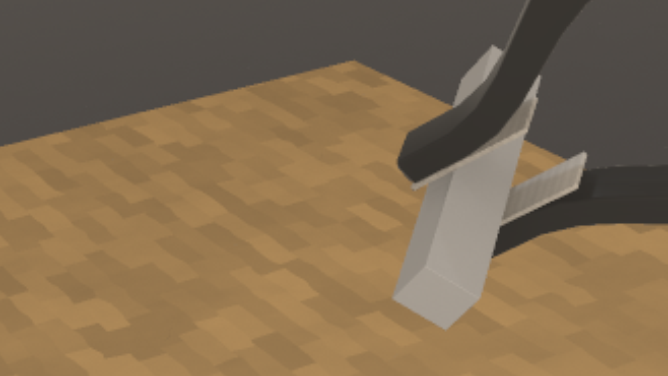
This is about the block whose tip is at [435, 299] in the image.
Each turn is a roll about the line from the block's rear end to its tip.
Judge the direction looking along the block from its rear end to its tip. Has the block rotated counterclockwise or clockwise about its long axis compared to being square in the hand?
clockwise
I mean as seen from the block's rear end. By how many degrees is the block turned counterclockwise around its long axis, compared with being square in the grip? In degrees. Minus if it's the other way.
-16
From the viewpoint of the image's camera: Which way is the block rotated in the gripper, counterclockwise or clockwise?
counterclockwise
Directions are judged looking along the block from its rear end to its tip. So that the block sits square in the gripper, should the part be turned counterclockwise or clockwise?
counterclockwise
